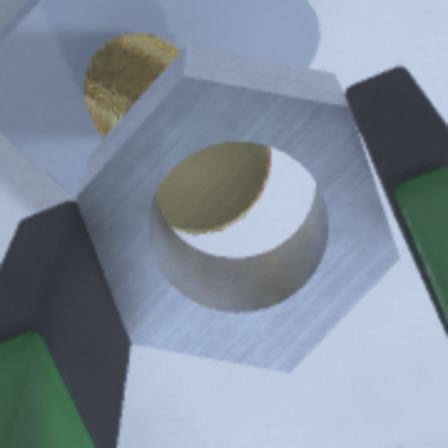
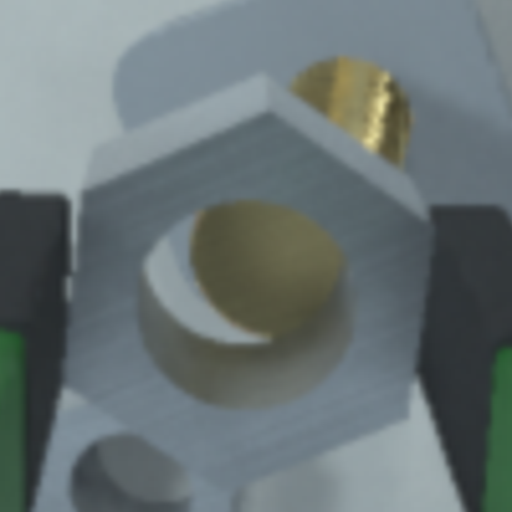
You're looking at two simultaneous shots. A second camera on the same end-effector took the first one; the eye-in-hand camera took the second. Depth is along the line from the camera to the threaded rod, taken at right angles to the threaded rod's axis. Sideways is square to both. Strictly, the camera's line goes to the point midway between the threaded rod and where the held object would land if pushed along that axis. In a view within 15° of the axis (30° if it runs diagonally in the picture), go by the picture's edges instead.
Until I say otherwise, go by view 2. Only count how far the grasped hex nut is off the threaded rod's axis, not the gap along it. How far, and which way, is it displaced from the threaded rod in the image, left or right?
4.1 mm left
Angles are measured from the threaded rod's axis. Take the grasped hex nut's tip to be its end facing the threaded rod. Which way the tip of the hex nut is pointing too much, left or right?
It points too much to the left.
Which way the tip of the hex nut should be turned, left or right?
It should be turned to the right.
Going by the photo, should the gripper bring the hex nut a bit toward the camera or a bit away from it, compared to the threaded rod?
A bit away from the camera, 1.3 mm.
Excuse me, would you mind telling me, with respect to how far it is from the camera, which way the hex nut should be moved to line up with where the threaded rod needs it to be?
Farther from the camera
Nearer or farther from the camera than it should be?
nearer
